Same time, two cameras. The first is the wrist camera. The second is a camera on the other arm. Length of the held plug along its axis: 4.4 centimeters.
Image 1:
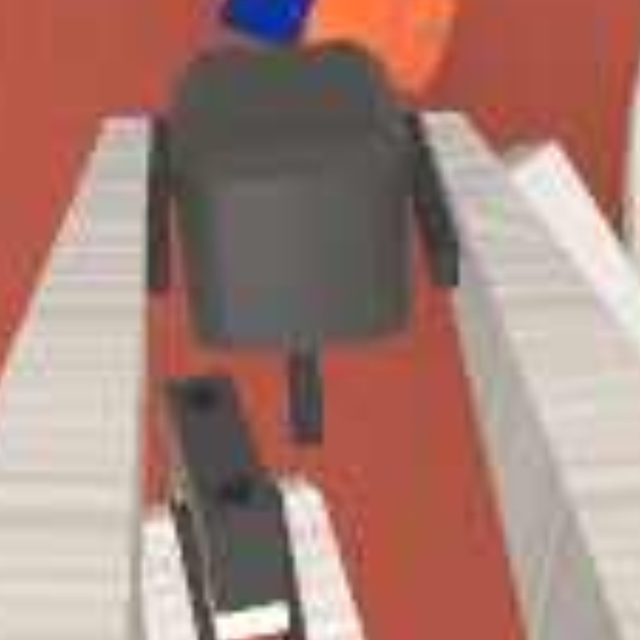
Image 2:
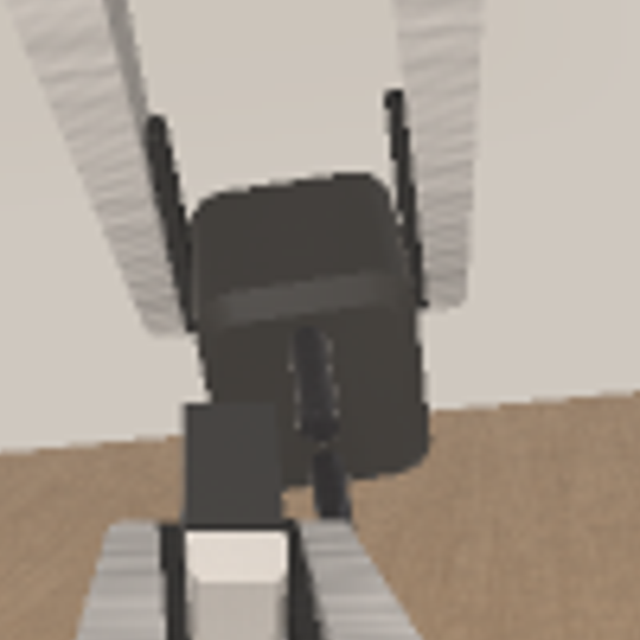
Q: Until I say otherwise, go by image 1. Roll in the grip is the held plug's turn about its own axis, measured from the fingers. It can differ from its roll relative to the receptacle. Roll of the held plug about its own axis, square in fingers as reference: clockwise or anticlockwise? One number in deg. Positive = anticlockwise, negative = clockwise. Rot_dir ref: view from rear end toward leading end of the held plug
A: 0
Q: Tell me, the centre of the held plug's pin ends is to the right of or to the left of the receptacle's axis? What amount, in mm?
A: right, 11 mm
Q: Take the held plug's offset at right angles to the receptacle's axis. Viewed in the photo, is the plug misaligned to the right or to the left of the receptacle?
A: Right
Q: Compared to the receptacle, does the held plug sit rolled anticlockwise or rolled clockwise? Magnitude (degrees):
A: clockwise, 11°
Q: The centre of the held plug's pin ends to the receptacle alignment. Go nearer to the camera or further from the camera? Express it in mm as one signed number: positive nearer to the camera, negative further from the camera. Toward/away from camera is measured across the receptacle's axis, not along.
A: +4
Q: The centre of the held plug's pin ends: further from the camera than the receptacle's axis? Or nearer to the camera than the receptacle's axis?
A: further
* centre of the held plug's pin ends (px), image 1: (302, 393)
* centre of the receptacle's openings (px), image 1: (217, 442)
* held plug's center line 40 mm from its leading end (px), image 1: (284, 122)
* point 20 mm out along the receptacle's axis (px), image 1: (204, 320)
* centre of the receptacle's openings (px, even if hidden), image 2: (224, 502)
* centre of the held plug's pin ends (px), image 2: (329, 495)
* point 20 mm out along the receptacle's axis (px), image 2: (217, 383)
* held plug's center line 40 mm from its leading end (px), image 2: (303, 289)
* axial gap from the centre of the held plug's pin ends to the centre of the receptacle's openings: 3 mm
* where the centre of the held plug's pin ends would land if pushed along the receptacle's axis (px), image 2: (332, 516)
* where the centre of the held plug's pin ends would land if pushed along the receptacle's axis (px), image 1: (303, 413)
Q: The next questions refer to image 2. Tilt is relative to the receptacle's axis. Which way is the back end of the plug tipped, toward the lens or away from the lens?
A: Away from the lens
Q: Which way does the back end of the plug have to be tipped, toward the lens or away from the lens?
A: Toward the lens
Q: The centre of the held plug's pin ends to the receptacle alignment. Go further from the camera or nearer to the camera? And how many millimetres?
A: nearer, 4 mm
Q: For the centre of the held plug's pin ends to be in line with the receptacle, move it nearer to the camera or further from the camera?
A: nearer
